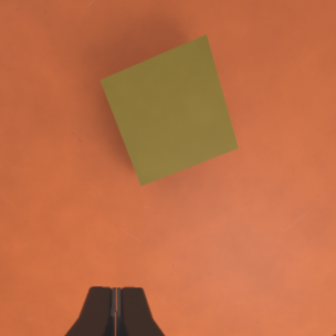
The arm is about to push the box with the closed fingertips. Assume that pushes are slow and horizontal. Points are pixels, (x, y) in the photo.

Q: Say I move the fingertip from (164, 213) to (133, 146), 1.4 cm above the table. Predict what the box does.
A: It slides, and turns clockwise by about 30° (seen from above).
